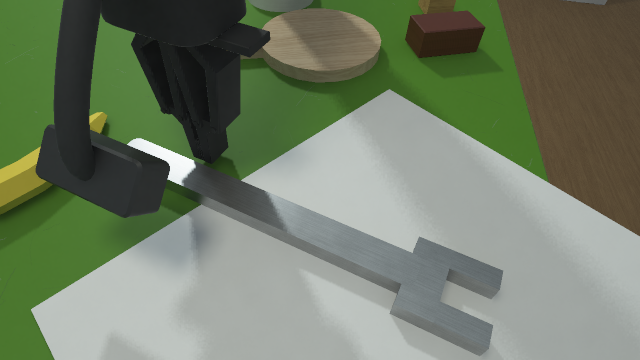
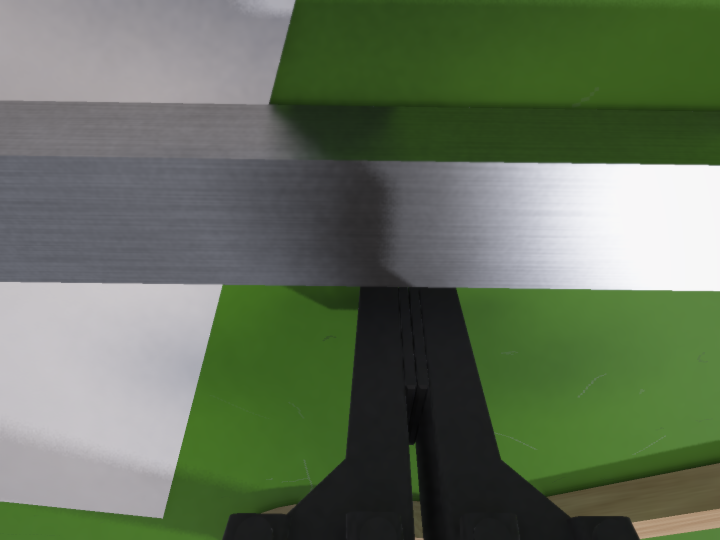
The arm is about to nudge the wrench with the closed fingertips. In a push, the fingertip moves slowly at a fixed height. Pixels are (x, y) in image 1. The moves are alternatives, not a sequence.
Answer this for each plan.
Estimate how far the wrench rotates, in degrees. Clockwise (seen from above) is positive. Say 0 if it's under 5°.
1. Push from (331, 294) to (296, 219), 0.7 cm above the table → 0
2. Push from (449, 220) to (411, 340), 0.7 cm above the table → 25
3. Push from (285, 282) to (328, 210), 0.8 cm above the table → -14
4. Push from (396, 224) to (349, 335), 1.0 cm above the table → 27
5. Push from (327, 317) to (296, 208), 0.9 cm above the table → 0
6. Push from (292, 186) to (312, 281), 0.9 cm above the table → 0
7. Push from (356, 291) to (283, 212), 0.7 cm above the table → 0
